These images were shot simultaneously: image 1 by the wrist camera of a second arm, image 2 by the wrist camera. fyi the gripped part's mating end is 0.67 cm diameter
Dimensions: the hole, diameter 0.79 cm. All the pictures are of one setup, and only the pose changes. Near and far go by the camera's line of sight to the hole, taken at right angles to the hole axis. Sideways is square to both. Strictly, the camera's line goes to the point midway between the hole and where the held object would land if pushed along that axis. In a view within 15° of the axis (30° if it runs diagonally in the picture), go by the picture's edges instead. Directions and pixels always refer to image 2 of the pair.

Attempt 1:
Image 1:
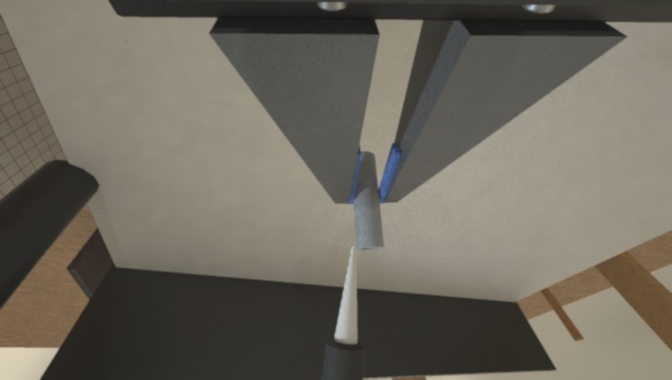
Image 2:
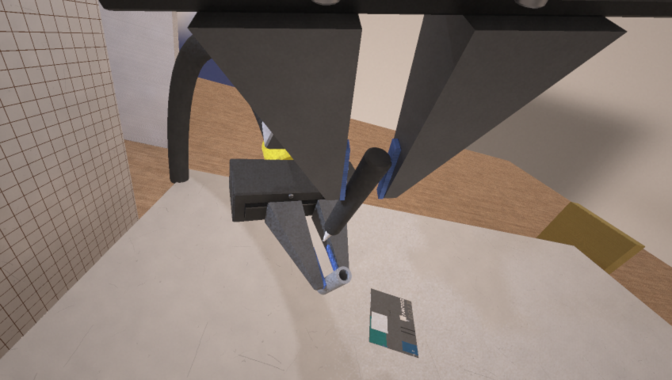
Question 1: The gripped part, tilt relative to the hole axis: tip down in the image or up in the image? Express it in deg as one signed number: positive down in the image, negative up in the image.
-3
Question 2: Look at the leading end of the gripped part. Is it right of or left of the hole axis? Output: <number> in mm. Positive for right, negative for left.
-16.6
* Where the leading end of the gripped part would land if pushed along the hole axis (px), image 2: (322, 241)
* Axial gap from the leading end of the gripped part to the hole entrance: 2.2 mm

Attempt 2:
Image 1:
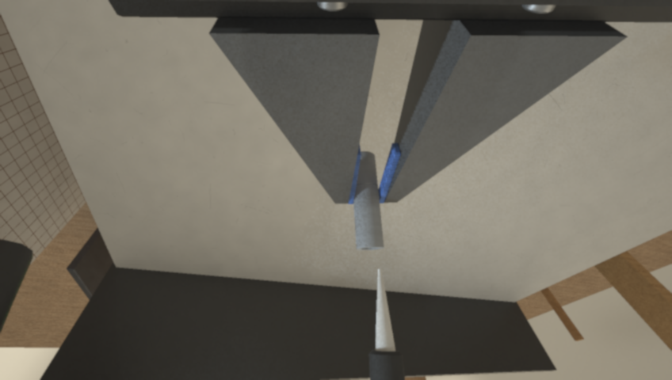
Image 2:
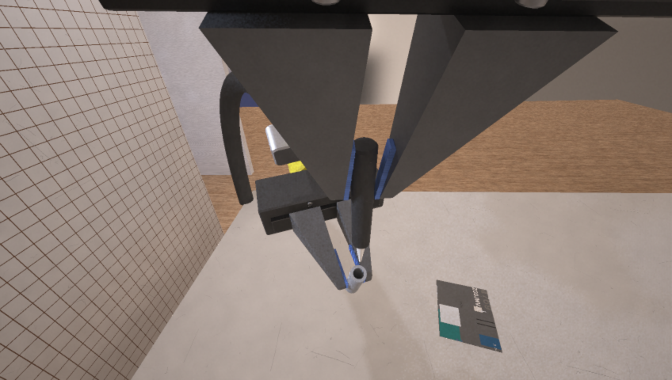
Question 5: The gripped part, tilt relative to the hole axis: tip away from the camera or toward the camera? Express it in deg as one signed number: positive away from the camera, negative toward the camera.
-5
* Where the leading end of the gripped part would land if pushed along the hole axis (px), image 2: (358, 264)
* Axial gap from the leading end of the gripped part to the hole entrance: 8.9 mm

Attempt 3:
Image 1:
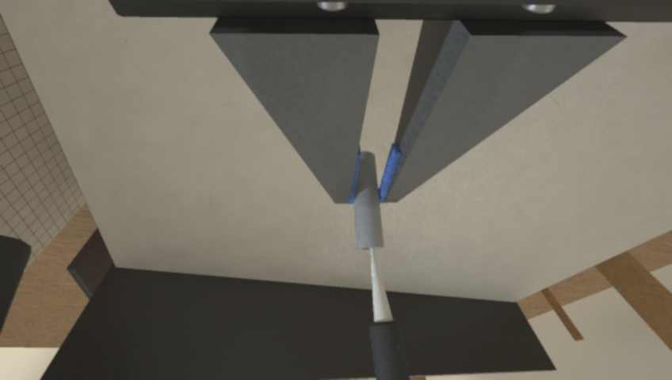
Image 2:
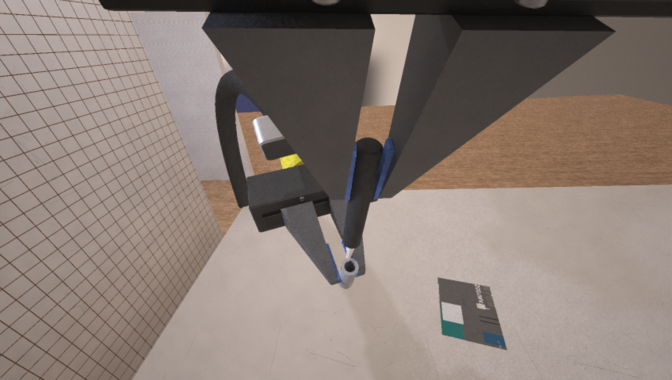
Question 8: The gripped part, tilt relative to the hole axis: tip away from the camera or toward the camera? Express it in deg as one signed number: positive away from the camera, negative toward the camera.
-8
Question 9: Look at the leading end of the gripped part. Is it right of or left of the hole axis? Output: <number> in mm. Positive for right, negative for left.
-2.3
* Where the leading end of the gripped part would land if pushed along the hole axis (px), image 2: (347, 260)
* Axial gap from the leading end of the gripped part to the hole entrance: 0.2 mm
